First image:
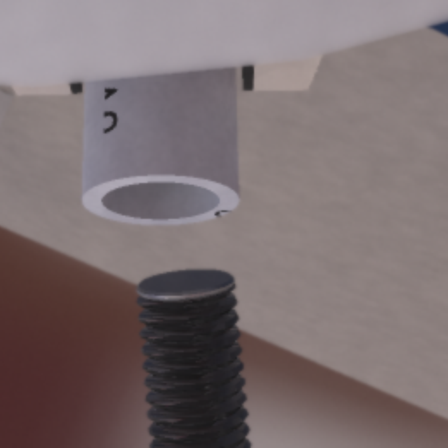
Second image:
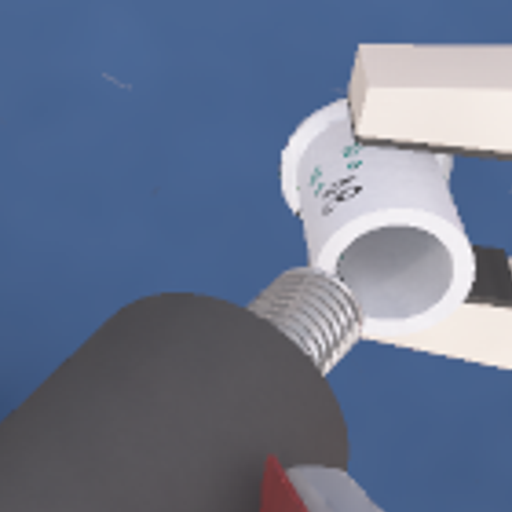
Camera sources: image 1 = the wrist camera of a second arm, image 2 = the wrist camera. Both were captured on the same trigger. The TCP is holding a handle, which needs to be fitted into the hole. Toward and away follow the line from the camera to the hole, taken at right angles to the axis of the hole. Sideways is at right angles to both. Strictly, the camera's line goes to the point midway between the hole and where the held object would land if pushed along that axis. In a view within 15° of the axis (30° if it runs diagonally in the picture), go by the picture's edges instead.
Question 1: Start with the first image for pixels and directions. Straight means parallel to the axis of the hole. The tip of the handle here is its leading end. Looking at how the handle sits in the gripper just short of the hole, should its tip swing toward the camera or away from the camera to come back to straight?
Its tip should swing 29° away from the camera.
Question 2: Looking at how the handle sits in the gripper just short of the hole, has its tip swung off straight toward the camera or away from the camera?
Its tip has swung 29° toward the camera.
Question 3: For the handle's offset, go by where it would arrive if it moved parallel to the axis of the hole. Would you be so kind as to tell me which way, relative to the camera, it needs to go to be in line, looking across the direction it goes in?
Toward the camera
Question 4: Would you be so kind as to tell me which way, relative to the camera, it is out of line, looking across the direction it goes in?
Away from the camera
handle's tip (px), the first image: (185, 280)
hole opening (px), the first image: (160, 201)
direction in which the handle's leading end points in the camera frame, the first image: [-0.09, -0.99, -0.05]
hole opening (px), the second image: (393, 273)
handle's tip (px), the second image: (316, 309)
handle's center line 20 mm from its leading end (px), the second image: (221, 405)
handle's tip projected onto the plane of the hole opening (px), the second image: (311, 282)
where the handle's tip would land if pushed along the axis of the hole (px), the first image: (184, 225)
